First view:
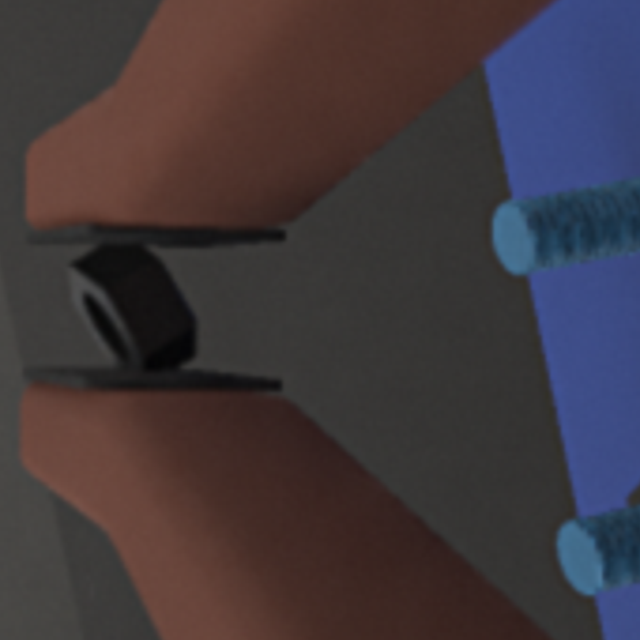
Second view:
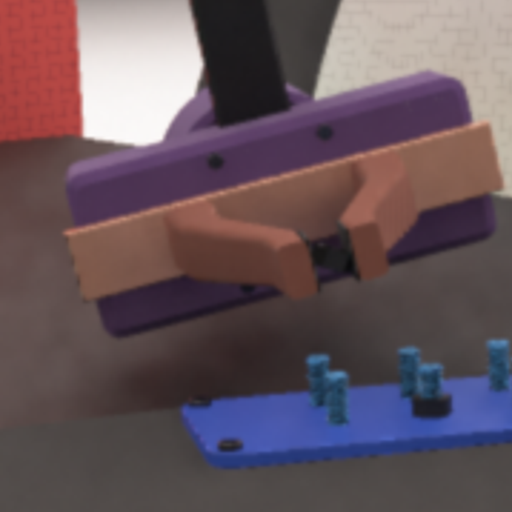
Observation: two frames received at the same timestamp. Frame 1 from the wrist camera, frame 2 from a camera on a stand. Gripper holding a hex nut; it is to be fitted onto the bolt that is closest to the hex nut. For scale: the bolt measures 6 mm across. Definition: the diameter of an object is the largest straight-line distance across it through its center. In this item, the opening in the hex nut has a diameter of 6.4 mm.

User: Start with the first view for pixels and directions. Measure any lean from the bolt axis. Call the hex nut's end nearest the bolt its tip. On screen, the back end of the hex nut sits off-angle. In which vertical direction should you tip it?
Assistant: Up
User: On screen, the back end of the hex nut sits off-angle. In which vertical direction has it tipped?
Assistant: Down
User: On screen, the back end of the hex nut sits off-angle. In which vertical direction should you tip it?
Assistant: Up
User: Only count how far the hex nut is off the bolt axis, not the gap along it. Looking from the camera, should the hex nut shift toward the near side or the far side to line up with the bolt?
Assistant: Near side
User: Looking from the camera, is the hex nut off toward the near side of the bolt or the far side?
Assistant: Far side
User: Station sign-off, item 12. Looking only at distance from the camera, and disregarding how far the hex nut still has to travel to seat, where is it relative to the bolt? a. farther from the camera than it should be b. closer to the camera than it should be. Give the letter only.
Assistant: a
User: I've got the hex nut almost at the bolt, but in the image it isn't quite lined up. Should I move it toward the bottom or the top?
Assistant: bottom
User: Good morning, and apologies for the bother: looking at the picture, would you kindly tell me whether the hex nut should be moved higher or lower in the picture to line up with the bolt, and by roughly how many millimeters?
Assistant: Lower, by 1 mm
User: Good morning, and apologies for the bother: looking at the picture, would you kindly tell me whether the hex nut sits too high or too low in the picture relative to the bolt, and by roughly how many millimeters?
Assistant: Too high, by 1 mm
